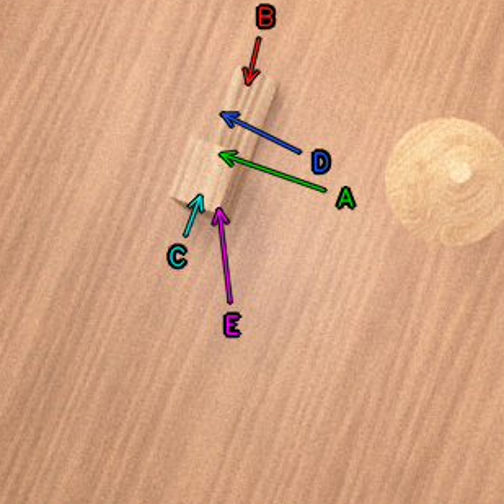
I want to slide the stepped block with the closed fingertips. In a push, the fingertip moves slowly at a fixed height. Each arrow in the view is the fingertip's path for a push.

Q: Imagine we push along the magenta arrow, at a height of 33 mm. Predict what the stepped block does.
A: It slides along with almost no turn.
